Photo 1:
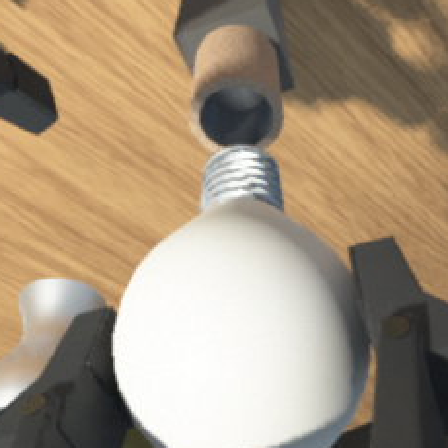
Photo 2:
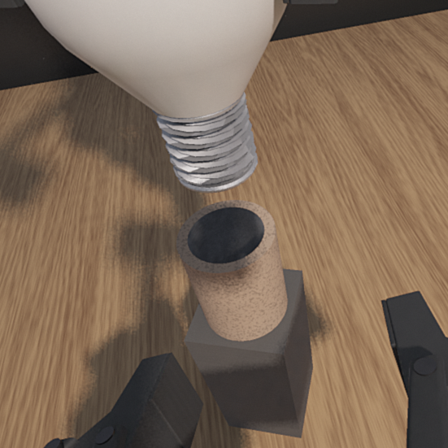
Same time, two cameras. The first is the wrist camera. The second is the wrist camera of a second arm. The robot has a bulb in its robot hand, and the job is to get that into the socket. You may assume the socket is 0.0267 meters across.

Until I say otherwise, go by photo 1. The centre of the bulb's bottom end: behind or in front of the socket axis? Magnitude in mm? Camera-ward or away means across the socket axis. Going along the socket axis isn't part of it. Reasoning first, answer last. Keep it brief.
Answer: Photo 1: leading end at [241, 174], socket at [236, 119]
Photo 2: leading end at [217, 168], socket at [226, 233]
Let g be the gap along the axis, d the offset away from photo 1's camera, and s the offset to the right in photo 1
s ≈ 1.8 mm
In photo 1 it looks 17.9 mm out along the axis: 0.55 g + 0.83 d - 0.01 s = 17.9
In photo 2 it looks 3.1 mm across the axis (right is positive): 0.75 d - 0.66 s = 3.1
Solving: g = 24.0 mm, d = 5.7 mm
=> behind, 5.7 mm
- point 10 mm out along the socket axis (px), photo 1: [236, 135]
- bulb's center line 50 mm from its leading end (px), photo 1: [243, 300]
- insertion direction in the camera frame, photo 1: [-0.03, -0.61, 0.79]
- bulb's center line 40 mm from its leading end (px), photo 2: [183, 39]
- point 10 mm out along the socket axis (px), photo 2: [220, 212]
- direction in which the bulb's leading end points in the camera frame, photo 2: [0.08, 0.69, 0.72]
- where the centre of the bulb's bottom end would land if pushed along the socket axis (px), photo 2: [231, 221]
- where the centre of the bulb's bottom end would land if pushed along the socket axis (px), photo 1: [241, 132]
